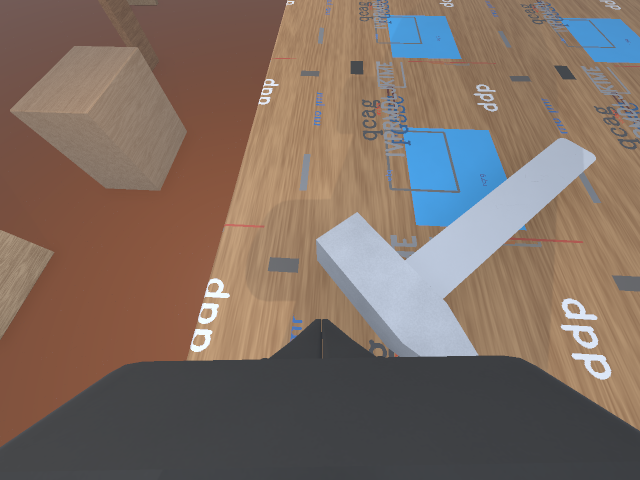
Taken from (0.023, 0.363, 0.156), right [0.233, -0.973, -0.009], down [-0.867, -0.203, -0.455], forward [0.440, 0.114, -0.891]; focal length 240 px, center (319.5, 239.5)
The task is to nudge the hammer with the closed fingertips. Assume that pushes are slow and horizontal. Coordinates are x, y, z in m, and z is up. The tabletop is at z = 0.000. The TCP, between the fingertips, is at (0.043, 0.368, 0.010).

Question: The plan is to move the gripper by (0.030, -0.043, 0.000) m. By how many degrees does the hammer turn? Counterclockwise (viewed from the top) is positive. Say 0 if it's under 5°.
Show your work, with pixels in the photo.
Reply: The push goes from (321, 321) to (400, 290).
In the photo, it goes mostly right.
The center of mass is at (400, 288). Projected to the push's height, it's at (397, 291).
The push's line passes through the center of mass.
Pushing right, through the center of mass, slides it with almost no turn.
Answer: 0

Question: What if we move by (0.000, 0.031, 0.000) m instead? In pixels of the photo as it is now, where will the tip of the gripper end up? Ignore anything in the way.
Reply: (271, 309)
